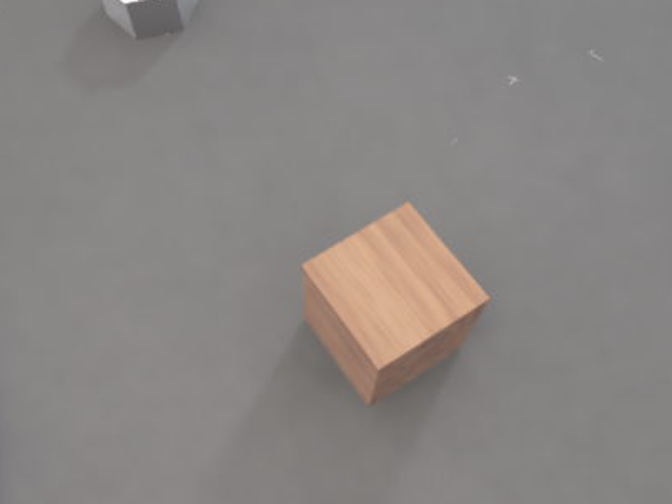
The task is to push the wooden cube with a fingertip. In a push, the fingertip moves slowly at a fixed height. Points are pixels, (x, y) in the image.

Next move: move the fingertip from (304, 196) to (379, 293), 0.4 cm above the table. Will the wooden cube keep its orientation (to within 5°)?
No
